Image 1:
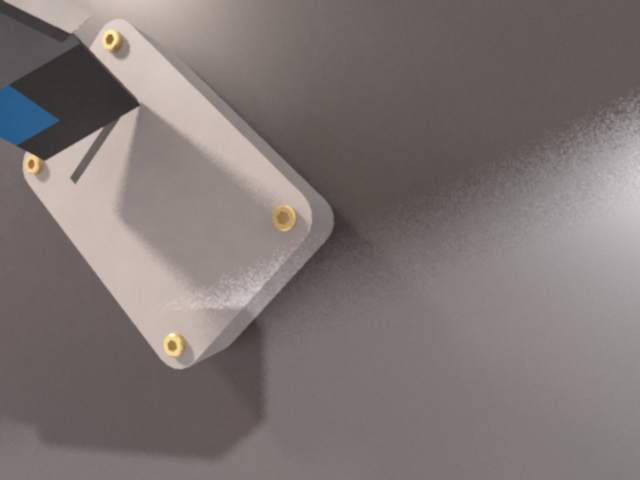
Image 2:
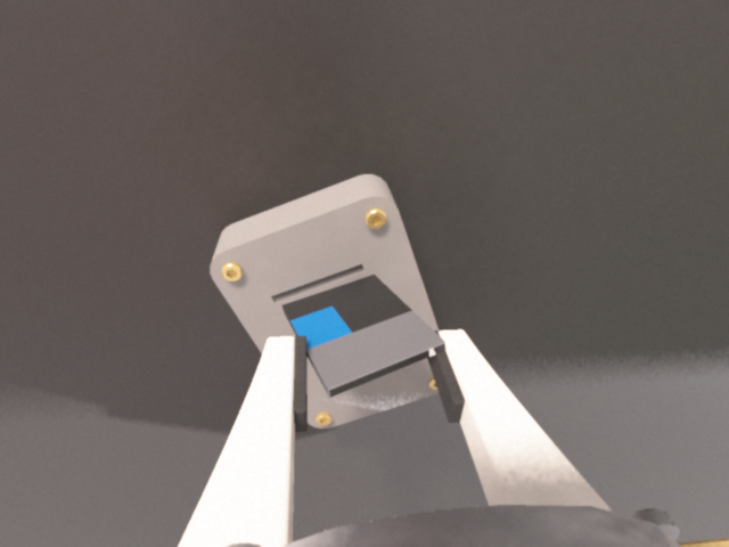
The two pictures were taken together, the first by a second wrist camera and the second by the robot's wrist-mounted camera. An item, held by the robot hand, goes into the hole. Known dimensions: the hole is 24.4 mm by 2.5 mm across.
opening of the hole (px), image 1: (99, 141)
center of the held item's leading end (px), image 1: (91, 130)
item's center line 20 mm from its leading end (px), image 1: (13, 72)
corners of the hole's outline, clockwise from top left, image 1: (124, 95), (130, 102), (75, 184), (69, 177)
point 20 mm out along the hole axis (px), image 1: (5, 117)
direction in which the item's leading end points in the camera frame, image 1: [0.12, 0.23, 0.96]
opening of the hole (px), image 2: (317, 284)
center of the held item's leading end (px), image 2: (329, 292)
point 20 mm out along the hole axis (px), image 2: (320, 337)
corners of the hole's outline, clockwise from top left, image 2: (270, 296), (361, 263), (365, 271), (275, 303)
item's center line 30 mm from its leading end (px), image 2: (385, 363)
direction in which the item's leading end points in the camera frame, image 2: [-0.39, -0.39, 0.84]
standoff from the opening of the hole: 4.1 mm
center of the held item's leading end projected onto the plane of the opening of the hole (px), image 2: (329, 283)
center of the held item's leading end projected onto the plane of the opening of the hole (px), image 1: (107, 134)

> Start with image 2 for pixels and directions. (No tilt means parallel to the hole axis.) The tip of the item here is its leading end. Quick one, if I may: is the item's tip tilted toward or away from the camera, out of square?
Away

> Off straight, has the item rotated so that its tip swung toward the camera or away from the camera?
Away from the camera

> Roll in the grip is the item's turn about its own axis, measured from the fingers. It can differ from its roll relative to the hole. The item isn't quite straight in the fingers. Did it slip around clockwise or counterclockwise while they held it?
It slipped around counterclockwise, 10 degrees.

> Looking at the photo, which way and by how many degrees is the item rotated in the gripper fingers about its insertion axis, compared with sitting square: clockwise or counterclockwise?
counterclockwise, 10°

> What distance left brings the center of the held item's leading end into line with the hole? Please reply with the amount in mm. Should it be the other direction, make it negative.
+2.8

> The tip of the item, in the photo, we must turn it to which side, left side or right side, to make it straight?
right

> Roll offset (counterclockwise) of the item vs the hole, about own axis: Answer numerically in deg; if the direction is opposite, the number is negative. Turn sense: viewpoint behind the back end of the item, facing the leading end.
-13
